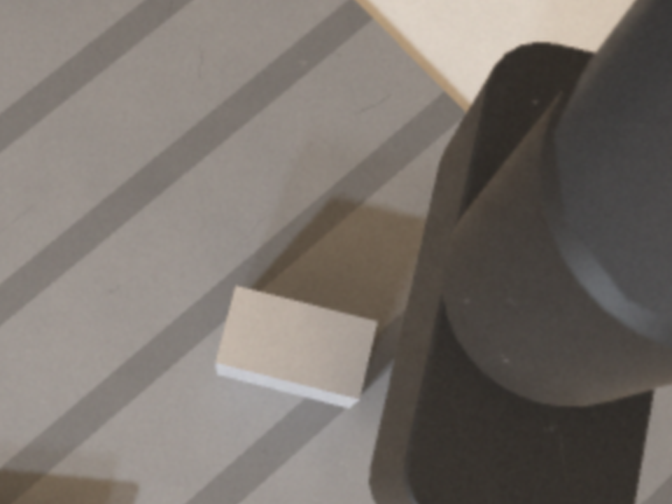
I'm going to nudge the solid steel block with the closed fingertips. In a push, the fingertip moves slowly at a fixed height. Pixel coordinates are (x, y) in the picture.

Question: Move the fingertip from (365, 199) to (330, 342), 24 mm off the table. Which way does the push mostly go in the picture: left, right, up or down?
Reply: down

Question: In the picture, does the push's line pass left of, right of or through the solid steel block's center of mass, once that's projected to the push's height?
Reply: Right of it

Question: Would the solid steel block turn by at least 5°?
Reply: Yes.
